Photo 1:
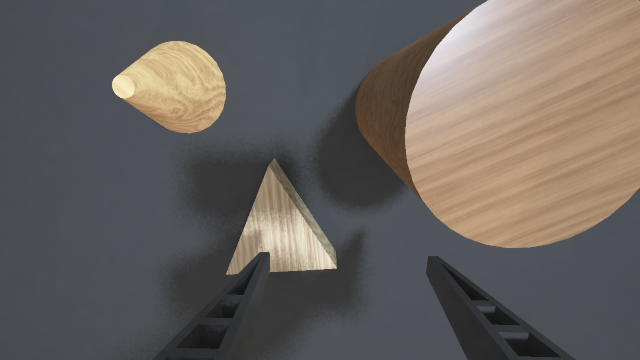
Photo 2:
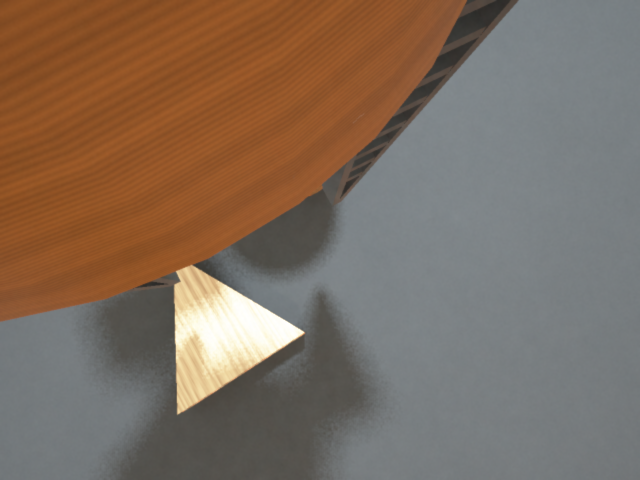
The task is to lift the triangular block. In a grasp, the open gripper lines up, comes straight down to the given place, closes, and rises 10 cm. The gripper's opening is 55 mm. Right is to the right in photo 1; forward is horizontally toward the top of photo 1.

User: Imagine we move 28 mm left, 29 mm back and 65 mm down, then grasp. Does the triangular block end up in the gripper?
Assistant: No.

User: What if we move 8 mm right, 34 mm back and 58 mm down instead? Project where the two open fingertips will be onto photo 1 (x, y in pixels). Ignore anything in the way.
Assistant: (304, 259) and (401, 262)

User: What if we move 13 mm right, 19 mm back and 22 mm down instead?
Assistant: (311, 273) and (437, 276)
